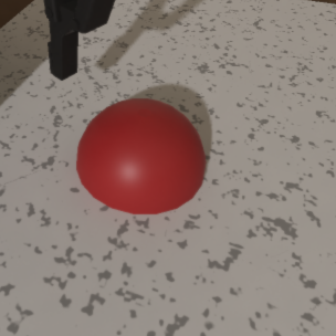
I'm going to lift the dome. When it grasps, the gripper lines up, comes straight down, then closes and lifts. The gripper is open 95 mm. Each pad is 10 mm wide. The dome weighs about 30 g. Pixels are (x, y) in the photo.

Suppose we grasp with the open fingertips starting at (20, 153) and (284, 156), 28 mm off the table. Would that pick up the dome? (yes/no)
no
